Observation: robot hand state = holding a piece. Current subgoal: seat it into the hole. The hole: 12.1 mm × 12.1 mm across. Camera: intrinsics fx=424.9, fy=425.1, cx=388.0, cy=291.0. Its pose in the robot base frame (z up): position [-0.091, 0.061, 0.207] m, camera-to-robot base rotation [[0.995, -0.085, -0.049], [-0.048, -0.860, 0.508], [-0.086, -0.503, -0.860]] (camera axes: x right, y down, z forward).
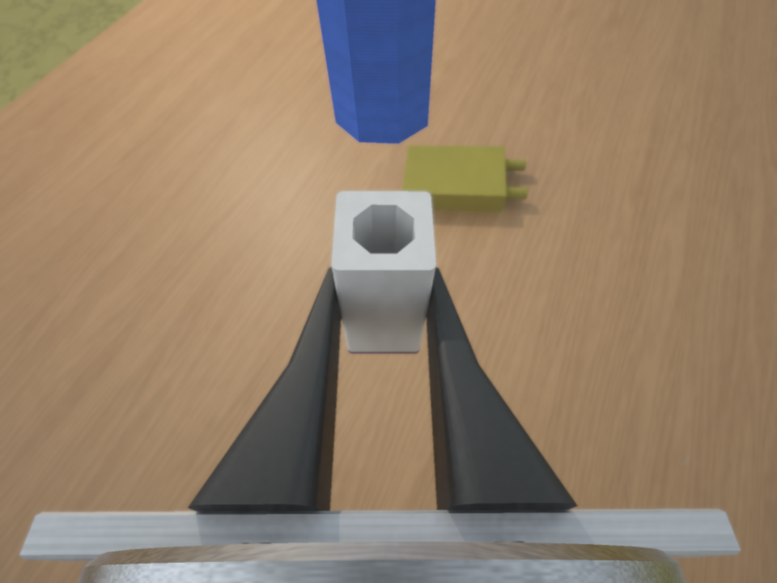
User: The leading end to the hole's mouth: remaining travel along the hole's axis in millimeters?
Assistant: 29.4 mm
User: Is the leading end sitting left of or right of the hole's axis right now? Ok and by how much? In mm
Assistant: Left, 0.1 mm
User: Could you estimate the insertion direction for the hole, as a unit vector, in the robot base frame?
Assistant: [-0.10, 0.01, -1.00]
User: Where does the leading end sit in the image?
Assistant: [383, 111]
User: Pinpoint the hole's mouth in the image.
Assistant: [383, 228]
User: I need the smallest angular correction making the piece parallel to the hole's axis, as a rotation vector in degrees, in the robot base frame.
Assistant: [0, 2, 0]
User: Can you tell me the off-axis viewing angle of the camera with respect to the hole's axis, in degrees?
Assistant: 38.7°
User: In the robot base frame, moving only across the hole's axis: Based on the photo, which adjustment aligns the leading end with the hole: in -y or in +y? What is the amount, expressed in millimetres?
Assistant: +y, 4.5 mm
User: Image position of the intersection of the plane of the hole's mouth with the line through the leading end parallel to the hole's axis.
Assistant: [383, 247]
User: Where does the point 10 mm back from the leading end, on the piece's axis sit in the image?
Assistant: [379, 32]
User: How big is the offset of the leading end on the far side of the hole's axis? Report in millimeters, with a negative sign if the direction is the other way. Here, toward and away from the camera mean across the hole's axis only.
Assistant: -4.5
